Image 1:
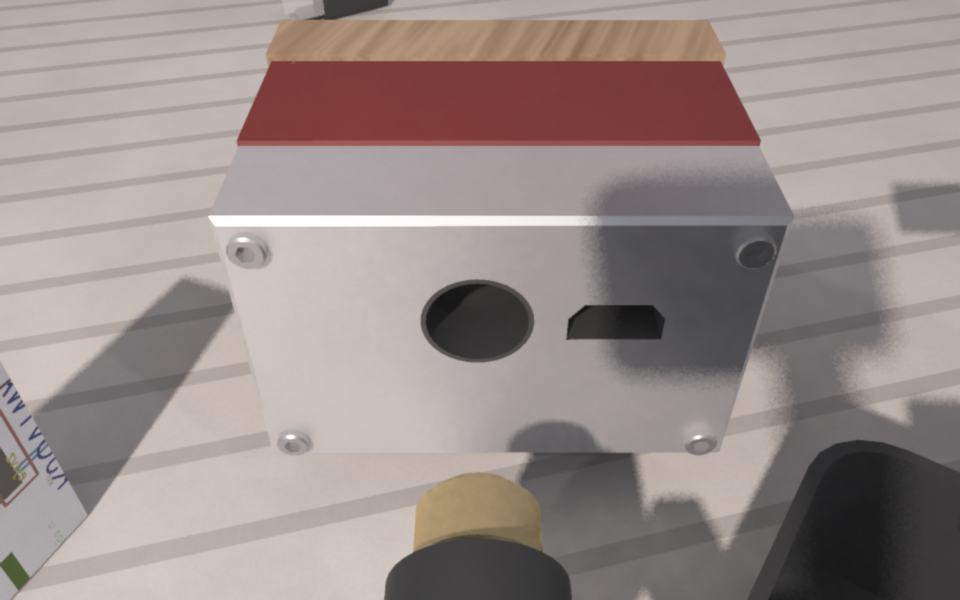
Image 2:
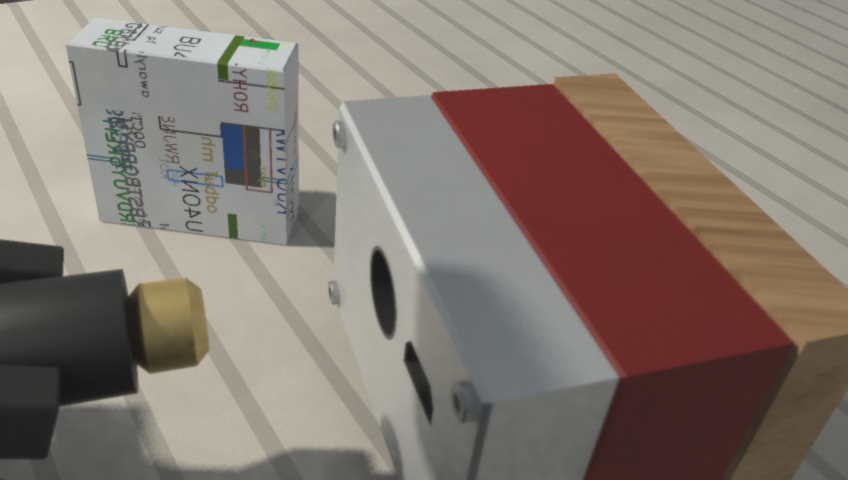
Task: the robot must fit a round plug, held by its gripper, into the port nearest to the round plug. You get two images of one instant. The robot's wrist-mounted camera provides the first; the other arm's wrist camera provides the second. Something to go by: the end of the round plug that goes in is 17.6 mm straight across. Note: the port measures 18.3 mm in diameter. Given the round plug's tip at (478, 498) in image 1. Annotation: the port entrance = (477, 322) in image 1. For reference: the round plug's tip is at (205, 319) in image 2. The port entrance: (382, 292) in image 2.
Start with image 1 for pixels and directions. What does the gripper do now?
It's lined up and straight, so push it straight in.
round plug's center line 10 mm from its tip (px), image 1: (478, 561)
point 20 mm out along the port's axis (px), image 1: (477, 409)
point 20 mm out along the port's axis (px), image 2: (288, 306)
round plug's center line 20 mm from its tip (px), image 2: (96, 335)
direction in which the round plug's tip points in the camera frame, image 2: [0.94, -0.12, 0.30]
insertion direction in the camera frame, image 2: [0.95, -0.12, 0.30]
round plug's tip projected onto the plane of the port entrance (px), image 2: (382, 293)
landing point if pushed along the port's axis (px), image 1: (478, 322)
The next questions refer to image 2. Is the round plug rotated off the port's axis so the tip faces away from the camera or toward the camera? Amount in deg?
0 degrees
